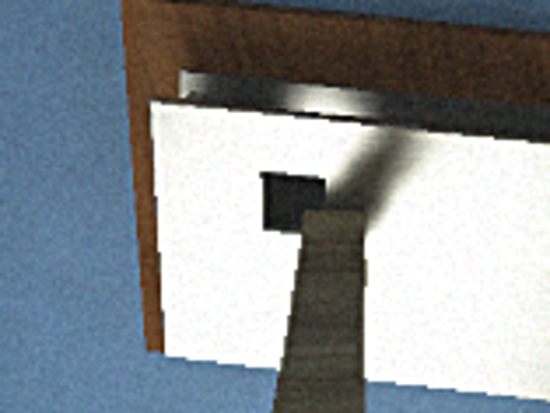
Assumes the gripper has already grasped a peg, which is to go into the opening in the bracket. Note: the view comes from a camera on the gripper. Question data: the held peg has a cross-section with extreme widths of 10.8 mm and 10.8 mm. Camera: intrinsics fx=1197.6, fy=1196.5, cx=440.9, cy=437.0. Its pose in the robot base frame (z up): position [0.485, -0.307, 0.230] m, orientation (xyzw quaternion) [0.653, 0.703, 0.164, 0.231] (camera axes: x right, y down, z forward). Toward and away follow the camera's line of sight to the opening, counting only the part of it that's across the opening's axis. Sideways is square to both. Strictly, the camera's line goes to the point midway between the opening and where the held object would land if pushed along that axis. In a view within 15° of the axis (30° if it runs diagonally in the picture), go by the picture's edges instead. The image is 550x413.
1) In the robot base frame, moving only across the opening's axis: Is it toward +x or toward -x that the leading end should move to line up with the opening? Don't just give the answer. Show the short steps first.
Move to the right ≈ -9.8 mm, along [0.44, 0.90, 0.00]
Move further from the camera ≈ -0.2 mm, along [0.90, -0.44, 0.00]
x: -9.8 × 0.44 + -0.2 × 0.9 = -4.5 mm
Answer: -x

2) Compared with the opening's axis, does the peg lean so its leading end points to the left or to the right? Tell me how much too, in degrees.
Left, 6°

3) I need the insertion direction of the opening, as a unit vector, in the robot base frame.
[0.00, 0.00, -1.00]

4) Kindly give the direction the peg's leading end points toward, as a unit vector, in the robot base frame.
[0.07, -0.16, -0.99]

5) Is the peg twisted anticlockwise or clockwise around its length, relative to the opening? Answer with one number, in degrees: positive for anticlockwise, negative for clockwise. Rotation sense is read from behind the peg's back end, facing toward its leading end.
+4

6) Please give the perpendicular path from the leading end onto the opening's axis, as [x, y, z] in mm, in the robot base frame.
[-4.5, -8.7, 0.0]

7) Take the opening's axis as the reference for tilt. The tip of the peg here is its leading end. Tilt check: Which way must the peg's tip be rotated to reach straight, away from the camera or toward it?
The tip must be rotated 8° toward the camera.

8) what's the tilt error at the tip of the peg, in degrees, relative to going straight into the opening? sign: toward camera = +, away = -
-8°
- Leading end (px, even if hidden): (336, 239)
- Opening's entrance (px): (292, 204)
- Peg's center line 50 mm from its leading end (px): (326, 355)
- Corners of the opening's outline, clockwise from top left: (262, 171), (323, 178), (322, 236), (262, 229)
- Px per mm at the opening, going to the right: 5.6
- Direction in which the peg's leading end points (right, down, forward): [-0.05, -0.48, 0.88]
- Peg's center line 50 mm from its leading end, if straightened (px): (272, 374)
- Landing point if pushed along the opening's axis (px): (340, 231)
